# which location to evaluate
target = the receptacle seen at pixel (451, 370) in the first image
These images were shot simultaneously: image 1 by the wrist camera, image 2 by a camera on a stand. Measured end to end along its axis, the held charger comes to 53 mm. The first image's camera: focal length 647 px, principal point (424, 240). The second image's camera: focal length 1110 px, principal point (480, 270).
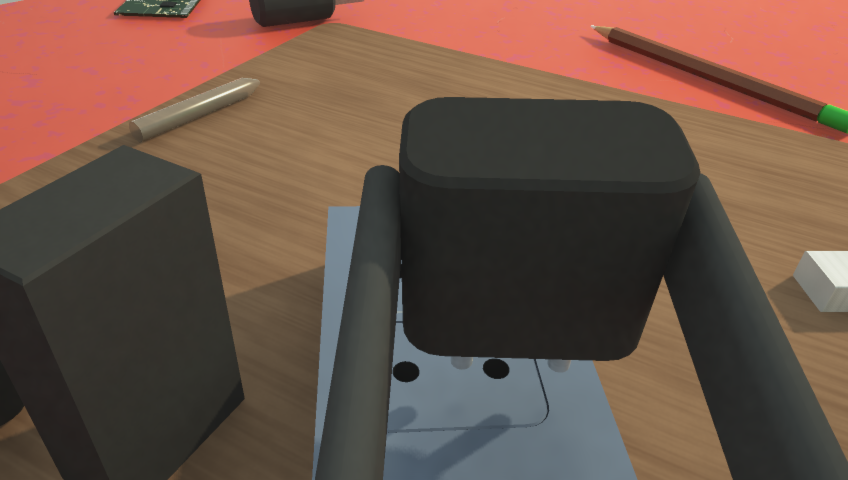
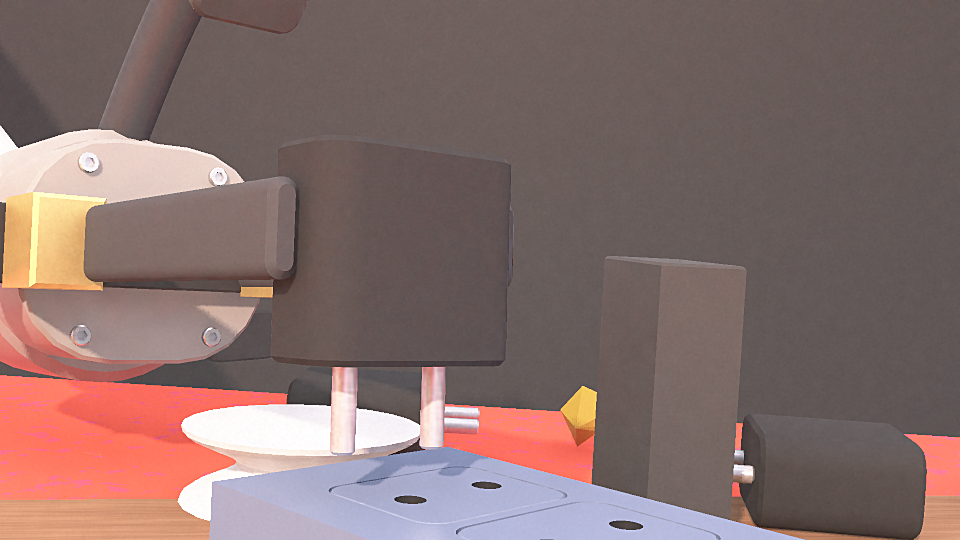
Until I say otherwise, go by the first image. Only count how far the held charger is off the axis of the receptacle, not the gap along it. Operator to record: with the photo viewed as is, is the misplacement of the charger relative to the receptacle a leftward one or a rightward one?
Rightward

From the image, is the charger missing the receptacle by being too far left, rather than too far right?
No

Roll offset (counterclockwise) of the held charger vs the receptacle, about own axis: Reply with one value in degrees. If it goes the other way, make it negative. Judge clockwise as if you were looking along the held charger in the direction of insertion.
-6

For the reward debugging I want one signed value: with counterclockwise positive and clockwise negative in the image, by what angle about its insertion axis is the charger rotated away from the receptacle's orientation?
-6°

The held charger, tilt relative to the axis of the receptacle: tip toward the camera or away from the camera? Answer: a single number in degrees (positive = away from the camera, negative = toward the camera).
+5

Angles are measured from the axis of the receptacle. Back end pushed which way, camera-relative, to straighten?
Away from the camera.

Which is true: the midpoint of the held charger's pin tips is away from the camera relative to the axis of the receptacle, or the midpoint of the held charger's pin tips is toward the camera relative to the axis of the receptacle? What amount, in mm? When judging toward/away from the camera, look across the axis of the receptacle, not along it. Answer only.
2.5 mm toward
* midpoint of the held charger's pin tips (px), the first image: (509, 363)
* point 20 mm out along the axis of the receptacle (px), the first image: (458, 299)
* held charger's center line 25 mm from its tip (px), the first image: (523, 274)
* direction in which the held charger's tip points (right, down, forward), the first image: [-0.01, 0.74, 0.67]
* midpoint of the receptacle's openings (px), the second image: (449, 492)
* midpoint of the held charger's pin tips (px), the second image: (388, 451)
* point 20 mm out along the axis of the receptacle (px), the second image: (455, 381)
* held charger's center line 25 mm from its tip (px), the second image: (393, 309)
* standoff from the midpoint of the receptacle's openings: 7.6 mm
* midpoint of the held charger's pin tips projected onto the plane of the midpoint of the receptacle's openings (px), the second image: (386, 493)
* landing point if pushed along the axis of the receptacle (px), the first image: (505, 388)

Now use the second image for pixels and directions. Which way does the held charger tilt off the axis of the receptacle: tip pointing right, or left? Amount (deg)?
1° right
